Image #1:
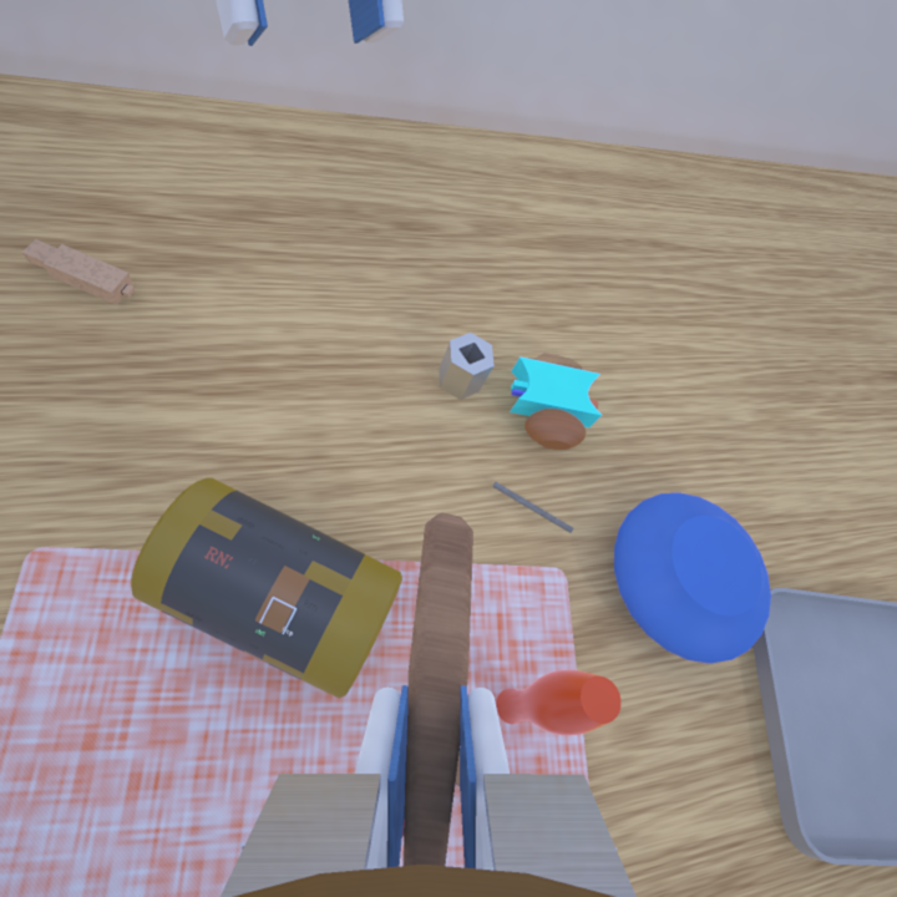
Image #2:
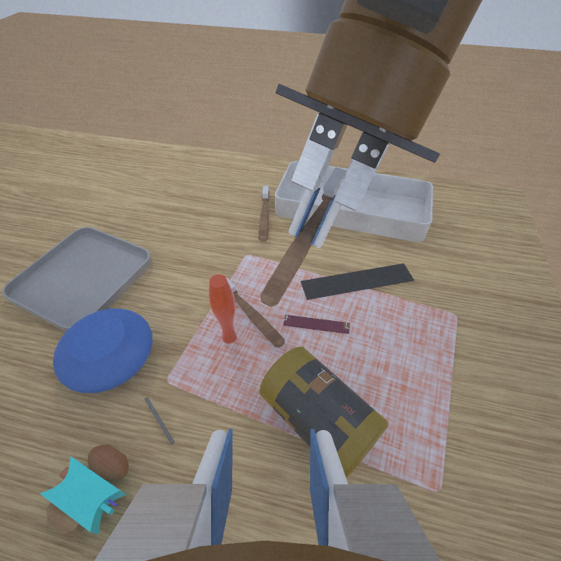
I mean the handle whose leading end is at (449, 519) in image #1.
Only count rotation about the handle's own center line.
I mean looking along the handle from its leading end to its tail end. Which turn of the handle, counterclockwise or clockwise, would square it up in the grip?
Clockwise
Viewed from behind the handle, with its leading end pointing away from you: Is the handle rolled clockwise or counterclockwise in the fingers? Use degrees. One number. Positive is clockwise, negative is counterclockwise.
+15
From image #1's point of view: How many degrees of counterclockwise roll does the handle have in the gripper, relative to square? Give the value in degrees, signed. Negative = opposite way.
-15
